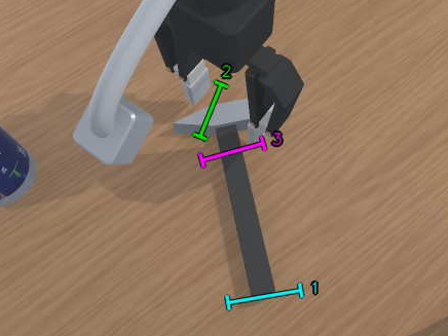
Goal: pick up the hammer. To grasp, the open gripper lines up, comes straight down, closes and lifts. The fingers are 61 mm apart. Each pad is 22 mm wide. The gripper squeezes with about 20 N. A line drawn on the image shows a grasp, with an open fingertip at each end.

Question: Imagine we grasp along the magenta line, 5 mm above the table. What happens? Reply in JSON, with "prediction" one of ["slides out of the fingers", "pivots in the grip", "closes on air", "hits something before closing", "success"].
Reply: {"prediction": "success"}
